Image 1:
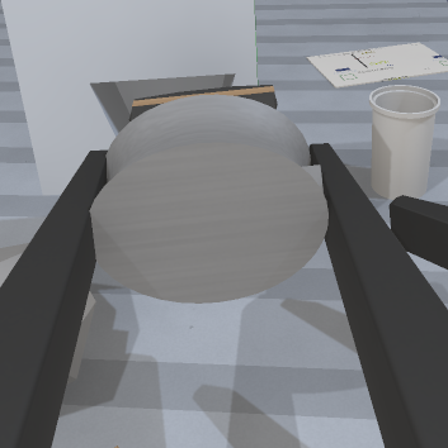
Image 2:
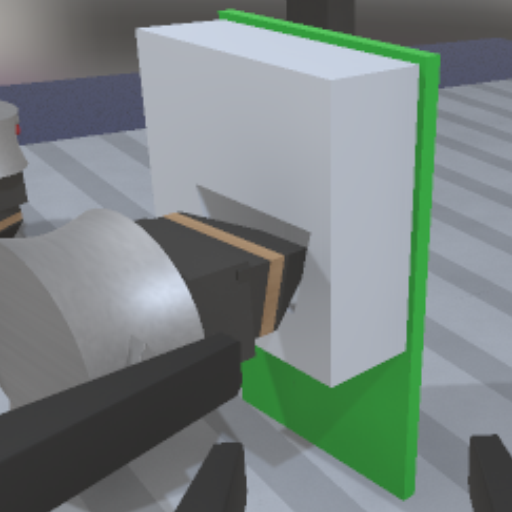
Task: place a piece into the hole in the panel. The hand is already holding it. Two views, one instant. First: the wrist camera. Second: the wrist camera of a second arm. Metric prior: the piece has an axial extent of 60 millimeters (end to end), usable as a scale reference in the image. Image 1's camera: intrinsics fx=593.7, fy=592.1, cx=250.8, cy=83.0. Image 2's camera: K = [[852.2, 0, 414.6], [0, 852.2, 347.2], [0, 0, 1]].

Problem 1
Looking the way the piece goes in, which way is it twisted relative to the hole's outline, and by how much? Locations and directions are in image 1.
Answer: Counterclockwise, 2°
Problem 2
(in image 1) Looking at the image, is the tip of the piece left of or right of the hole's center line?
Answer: right
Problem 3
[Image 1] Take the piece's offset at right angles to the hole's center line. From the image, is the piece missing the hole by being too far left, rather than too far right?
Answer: No
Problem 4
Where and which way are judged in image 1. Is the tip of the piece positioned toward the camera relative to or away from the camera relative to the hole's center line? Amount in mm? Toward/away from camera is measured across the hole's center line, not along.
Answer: 4.6 mm toward
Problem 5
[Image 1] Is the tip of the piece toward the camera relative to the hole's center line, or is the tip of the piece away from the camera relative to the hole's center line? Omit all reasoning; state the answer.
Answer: toward
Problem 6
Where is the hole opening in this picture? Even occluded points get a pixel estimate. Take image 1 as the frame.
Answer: [166, 112]
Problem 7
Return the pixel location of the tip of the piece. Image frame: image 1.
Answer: [207, 101]
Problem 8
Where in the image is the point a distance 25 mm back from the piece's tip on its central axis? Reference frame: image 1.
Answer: [207, 142]
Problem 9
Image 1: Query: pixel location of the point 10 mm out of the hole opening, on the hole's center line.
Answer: [164, 128]
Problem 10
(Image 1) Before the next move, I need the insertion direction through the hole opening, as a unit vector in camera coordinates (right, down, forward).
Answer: [-0.07, -0.39, 0.92]
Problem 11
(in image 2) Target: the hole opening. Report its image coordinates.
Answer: [252, 251]
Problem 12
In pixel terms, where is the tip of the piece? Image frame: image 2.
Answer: [285, 255]
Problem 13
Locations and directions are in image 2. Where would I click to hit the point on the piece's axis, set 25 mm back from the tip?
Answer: [190, 287]
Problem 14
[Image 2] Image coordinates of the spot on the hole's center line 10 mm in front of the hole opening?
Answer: [216, 263]
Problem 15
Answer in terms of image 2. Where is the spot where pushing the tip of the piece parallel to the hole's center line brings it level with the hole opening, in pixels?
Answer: [285, 255]
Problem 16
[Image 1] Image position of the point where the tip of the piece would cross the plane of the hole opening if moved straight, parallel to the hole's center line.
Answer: [207, 100]
